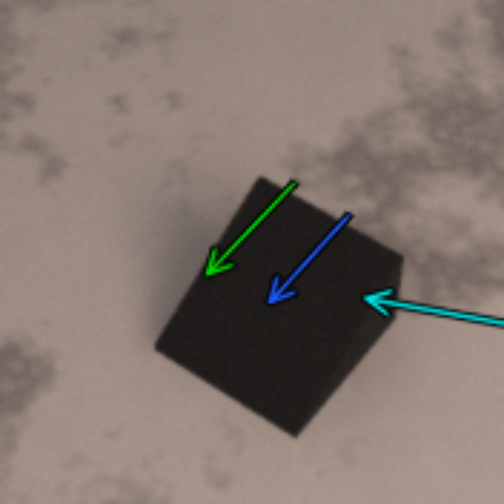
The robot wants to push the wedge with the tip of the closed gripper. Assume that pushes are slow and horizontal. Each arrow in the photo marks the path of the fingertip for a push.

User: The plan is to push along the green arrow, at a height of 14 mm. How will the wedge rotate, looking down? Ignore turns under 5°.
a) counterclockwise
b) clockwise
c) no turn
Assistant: a
